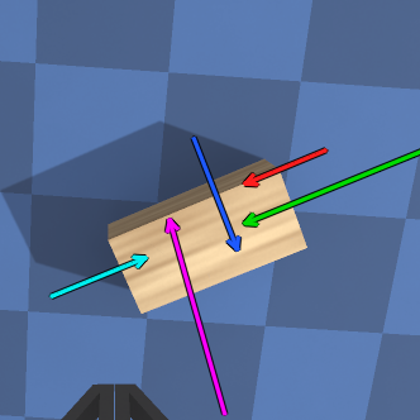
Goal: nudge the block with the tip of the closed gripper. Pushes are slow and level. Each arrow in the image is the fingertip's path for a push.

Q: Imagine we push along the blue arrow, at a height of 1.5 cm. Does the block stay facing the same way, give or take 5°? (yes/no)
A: no
